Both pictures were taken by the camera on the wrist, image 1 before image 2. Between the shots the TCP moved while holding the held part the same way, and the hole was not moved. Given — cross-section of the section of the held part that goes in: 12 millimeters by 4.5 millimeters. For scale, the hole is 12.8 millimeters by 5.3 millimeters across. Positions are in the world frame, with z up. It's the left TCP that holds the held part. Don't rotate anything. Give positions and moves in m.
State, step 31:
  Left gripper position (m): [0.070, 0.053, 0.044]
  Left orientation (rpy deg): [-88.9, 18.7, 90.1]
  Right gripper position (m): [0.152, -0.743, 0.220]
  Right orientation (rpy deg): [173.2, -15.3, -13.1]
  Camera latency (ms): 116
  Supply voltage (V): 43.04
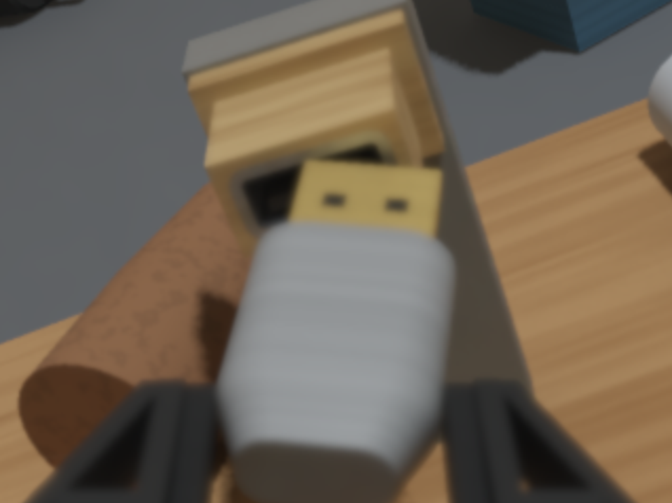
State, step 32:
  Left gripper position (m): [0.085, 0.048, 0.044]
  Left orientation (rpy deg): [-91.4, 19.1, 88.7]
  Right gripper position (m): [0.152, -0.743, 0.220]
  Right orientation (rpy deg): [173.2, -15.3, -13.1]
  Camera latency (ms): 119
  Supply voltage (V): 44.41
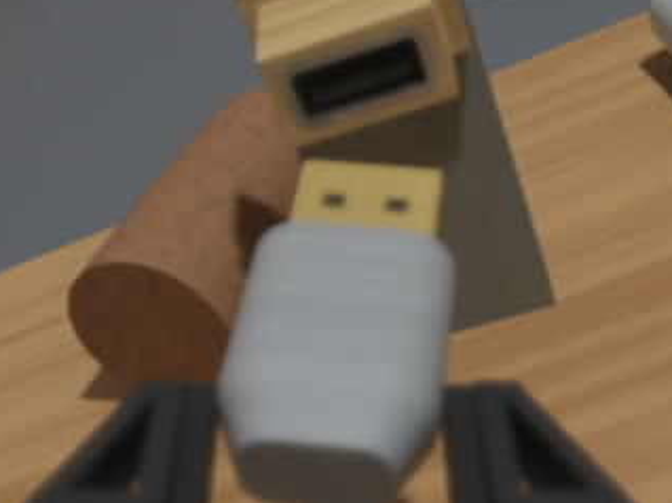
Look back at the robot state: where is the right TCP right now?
[0.152, -0.743, 0.220]
